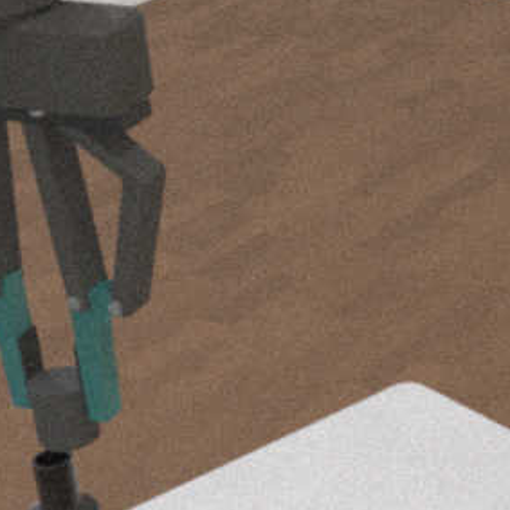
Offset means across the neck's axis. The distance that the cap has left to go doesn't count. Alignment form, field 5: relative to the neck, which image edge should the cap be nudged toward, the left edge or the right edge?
Left edge
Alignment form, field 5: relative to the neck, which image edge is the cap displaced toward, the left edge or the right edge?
Right edge
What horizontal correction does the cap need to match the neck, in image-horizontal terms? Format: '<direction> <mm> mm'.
left 7.1 mm
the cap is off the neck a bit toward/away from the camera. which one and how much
toward, 6.2 mm
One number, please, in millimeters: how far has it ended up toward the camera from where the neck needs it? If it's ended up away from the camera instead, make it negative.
+6.2 mm
